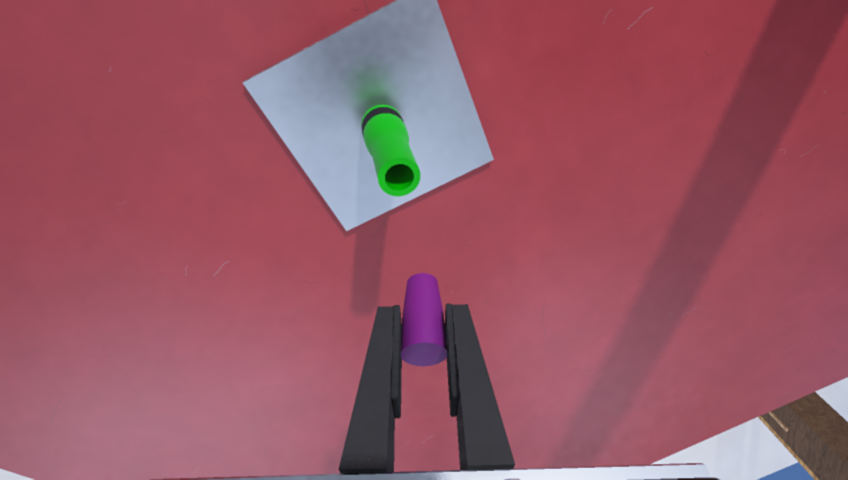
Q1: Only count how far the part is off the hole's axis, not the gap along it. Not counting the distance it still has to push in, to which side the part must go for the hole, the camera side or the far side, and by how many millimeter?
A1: To the camera side, 4 mm.
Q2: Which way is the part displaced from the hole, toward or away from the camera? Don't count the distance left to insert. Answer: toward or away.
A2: away
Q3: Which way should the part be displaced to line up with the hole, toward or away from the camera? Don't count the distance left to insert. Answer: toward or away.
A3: toward
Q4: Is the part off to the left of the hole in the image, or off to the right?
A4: It's off to the left.
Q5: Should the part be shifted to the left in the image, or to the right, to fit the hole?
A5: It should be shifted to the right.
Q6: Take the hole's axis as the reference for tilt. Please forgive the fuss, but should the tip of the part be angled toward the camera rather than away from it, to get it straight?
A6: No
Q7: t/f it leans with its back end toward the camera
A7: false
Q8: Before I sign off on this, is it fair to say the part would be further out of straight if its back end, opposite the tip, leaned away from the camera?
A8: Yes
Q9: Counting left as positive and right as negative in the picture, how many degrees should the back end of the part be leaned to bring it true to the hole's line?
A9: -11.9°
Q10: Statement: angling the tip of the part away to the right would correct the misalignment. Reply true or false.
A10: false
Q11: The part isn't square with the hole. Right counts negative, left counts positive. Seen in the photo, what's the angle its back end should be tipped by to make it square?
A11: -11.9°
